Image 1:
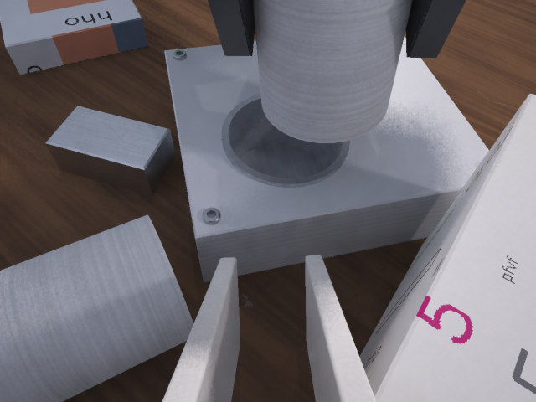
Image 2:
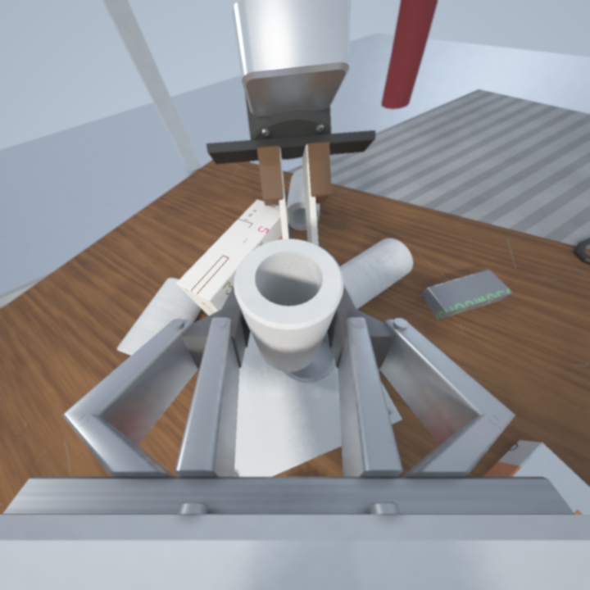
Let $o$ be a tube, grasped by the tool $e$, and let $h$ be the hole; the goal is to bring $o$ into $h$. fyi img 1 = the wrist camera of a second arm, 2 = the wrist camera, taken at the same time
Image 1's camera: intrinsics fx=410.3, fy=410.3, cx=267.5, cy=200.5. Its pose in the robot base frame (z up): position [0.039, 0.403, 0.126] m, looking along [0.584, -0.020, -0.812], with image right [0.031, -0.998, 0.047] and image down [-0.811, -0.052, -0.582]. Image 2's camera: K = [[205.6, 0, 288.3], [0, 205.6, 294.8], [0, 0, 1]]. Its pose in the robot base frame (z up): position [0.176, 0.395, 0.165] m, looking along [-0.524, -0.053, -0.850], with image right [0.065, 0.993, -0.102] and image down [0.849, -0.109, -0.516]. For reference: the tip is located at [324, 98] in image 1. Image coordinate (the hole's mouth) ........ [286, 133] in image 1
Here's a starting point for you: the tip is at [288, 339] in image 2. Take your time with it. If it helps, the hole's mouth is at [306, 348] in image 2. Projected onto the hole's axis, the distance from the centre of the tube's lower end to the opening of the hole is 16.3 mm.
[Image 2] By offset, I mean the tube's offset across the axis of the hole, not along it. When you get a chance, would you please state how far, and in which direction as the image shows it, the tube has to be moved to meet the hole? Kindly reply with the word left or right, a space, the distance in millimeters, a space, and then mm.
right 10 mm

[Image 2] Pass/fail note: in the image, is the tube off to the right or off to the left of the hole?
Off to the left

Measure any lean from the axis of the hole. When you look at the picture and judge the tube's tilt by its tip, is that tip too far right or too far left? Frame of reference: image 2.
The tip is too far left.

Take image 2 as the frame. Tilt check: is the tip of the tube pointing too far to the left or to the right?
left

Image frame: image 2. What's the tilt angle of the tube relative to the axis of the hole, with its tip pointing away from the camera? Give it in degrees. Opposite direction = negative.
1

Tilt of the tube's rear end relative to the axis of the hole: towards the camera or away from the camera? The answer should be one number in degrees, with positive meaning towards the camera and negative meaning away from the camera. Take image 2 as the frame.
1

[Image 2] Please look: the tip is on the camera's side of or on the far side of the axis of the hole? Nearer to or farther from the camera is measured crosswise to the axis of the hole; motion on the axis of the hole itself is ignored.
far side

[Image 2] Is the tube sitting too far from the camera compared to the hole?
Yes
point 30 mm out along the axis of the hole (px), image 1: [295, 52]
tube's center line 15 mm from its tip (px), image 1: [327, 52]
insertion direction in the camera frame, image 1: [-0.05, 0.58, 0.81]
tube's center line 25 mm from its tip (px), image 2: [288, 323]
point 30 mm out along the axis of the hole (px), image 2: [304, 331]
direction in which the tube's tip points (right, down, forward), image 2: [0.00, 0.52, 0.86]
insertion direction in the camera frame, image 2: [0.10, 0.52, 0.85]
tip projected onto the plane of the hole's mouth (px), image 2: [291, 347]
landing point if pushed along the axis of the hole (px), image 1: [316, 137]
